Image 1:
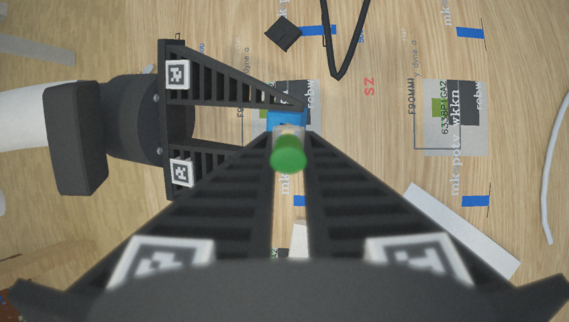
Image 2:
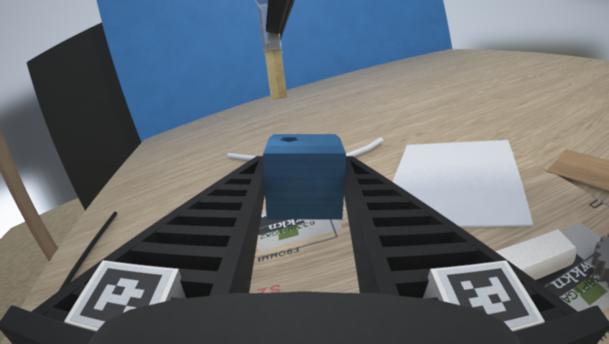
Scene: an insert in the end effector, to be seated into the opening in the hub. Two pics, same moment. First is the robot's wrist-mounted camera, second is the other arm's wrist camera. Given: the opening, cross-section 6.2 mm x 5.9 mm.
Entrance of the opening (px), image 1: [282, 128]
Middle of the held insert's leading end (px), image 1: [288, 128]
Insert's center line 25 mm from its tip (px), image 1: [288, 135]
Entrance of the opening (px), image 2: [289, 139]
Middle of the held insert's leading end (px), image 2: [279, 98]
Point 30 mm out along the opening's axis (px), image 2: [288, 47]
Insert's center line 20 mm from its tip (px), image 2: [271, 41]
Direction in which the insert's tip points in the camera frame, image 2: [0.13, 0.97, 0.18]
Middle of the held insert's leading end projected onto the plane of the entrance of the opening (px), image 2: [280, 134]
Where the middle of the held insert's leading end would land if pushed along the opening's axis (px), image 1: [293, 123]

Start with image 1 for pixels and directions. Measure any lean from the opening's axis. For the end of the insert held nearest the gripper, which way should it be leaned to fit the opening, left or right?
left

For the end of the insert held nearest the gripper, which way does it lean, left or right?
right

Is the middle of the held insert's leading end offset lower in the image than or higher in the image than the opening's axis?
Higher

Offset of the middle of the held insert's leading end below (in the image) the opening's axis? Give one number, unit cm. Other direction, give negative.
-0.32

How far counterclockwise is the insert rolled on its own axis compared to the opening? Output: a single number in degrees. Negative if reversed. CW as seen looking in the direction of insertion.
1

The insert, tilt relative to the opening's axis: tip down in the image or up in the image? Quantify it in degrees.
7° down

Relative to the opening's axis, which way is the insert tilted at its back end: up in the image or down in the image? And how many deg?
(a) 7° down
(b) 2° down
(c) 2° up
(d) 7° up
d
